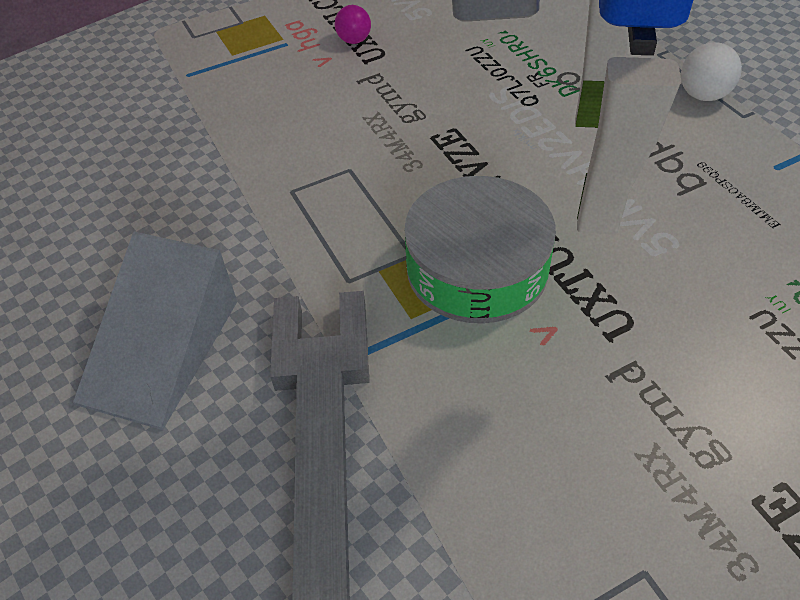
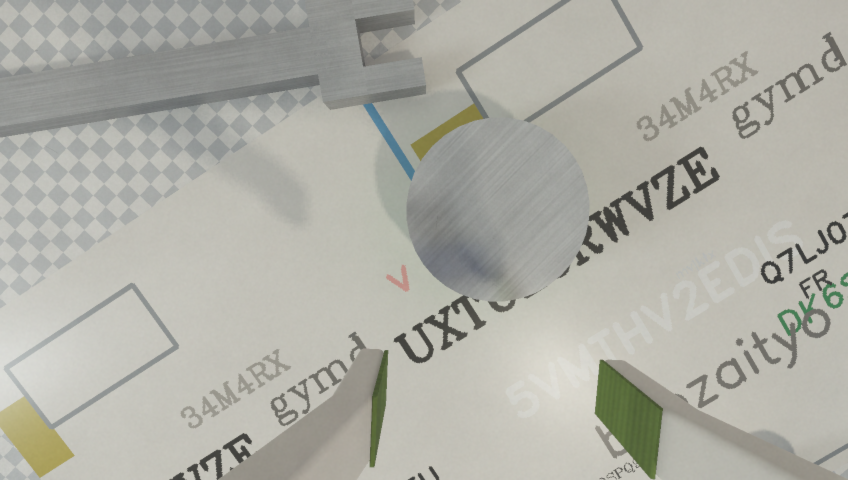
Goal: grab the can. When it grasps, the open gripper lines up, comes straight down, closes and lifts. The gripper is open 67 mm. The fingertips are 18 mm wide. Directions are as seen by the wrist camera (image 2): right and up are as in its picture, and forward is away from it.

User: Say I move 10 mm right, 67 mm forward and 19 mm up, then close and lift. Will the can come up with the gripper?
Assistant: No

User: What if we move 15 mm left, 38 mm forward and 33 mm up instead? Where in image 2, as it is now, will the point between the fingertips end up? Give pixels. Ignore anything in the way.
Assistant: (440, 268)

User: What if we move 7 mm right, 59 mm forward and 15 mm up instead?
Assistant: (482, 302)

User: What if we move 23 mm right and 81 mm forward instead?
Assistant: (505, 321)
